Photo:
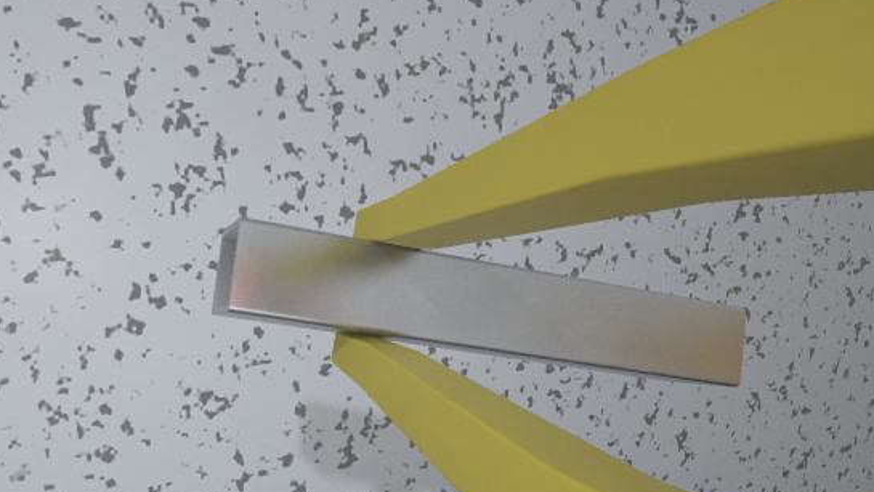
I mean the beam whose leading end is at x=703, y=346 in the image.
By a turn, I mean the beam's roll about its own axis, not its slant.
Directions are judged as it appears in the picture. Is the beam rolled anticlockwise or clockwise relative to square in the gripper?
anticlockwise
